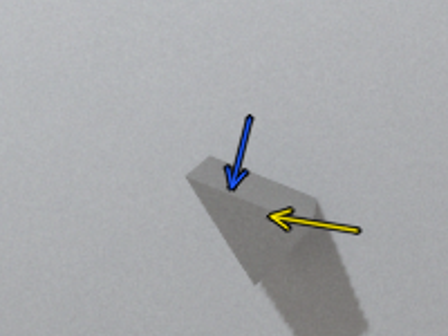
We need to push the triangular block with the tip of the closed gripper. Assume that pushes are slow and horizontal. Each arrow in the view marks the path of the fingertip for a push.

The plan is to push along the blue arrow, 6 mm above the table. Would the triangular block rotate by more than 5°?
Yes.
